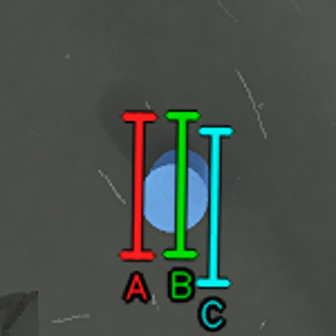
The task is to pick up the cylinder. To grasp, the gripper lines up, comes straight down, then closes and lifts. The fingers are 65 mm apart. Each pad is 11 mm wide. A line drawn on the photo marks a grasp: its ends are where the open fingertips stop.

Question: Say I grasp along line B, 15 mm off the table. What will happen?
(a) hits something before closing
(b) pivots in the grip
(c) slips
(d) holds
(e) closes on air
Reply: d
